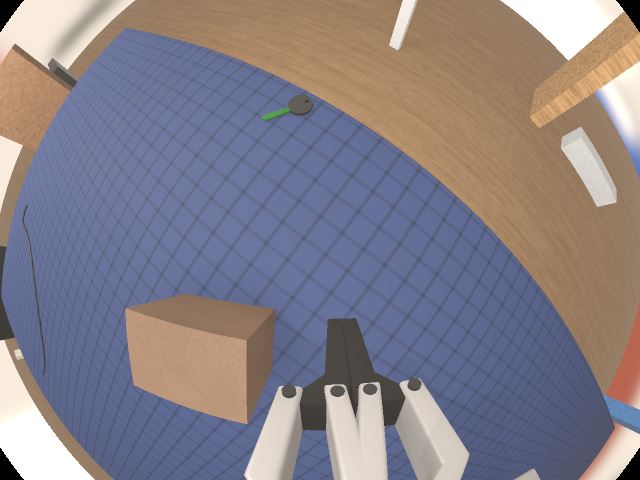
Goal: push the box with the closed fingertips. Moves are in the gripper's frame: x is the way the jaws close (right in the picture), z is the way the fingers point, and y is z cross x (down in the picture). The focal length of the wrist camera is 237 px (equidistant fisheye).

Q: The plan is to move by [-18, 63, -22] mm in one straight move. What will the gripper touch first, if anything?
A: Nothing

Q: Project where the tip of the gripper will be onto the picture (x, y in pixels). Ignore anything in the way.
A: [307, 433]

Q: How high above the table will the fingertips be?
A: 69 mm
